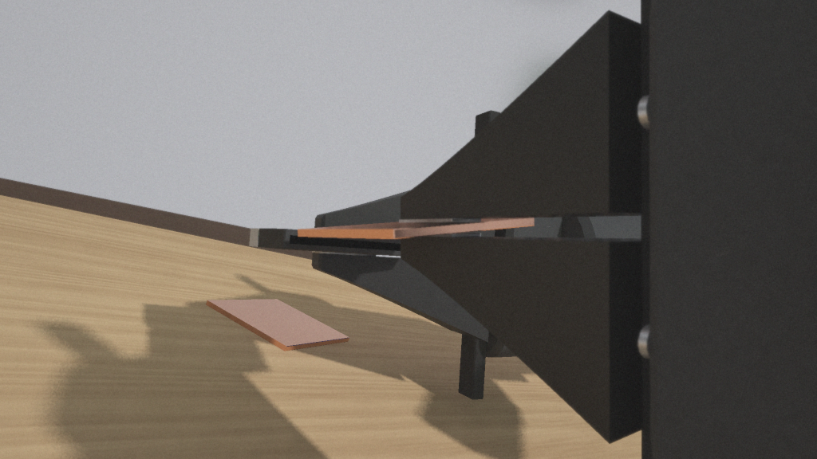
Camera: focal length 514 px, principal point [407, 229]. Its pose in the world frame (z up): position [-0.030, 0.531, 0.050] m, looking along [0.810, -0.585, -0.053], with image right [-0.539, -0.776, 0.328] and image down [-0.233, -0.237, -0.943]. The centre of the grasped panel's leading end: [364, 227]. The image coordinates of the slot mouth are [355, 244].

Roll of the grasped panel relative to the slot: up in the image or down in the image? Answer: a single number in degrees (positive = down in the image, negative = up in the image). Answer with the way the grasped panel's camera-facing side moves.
8
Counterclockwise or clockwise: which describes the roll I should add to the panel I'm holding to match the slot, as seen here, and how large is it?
Clockwise, 8°.
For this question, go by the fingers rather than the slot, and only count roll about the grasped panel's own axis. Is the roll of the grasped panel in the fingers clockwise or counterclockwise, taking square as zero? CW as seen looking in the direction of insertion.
counterclockwise
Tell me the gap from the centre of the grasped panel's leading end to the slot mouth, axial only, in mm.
6 mm
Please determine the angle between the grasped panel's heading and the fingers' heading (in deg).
0°
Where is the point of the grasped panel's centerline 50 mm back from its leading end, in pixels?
[471, 227]
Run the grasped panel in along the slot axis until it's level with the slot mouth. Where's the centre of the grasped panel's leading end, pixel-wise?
[354, 227]
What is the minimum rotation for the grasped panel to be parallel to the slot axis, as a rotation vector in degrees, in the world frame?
[0, 0, 1]
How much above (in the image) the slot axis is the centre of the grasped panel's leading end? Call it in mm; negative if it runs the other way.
5
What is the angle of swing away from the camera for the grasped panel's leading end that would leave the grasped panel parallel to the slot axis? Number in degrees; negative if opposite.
-1
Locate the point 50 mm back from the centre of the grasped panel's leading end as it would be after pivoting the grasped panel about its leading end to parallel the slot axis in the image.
[473, 228]
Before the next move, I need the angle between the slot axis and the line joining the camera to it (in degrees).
31°
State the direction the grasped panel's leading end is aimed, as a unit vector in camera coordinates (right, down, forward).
[-0.59, 0.00, 0.81]
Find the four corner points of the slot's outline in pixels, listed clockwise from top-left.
[290, 235], [411, 244], [410, 251], [289, 243]
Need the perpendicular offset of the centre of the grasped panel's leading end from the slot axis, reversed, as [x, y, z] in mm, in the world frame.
[-1.2, -1.8, -5.1]
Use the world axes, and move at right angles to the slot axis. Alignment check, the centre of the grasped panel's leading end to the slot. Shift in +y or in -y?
-y
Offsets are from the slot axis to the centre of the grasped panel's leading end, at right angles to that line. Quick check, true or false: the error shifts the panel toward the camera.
True
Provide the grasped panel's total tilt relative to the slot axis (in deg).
1°
